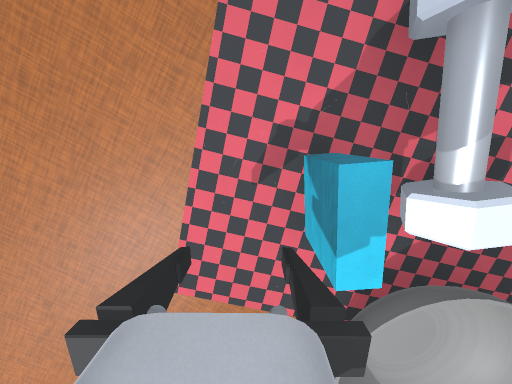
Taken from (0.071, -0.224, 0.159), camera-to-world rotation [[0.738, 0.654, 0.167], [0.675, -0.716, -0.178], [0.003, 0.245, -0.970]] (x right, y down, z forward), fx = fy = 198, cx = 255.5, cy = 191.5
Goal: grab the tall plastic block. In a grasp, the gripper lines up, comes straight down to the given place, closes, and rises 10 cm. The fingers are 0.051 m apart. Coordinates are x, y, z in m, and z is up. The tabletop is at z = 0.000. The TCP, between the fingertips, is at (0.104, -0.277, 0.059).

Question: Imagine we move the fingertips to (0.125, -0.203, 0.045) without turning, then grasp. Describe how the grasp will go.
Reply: It's held firmly, and lifts cleanly.

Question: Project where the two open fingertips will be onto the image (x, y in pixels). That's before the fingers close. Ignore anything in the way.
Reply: (303, 179) and (390, 180)

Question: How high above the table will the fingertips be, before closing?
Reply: 0.045 m

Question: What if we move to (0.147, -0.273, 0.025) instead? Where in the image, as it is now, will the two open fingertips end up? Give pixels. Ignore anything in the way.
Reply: (252, 260) and (319, 260)

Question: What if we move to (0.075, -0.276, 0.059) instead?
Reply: (147, 221) and (242, 222)
